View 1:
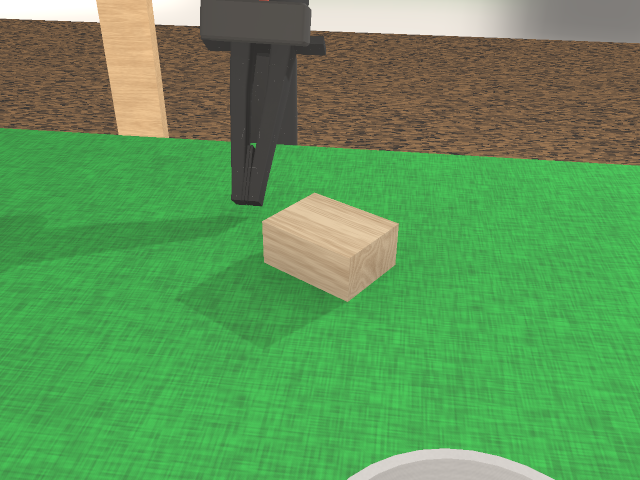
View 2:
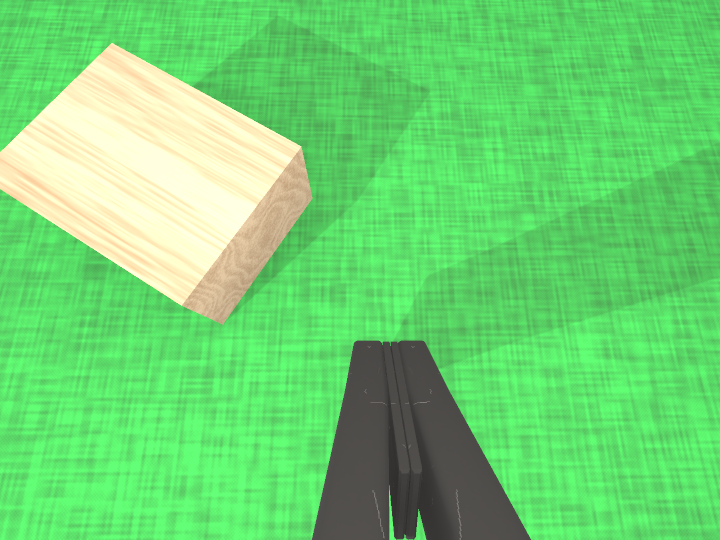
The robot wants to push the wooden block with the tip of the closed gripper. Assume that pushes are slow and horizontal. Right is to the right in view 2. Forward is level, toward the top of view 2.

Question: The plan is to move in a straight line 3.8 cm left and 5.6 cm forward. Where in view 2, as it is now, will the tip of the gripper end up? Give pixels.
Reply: (263, 184)

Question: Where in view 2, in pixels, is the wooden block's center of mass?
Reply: (169, 188)

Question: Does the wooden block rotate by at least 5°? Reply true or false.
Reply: true
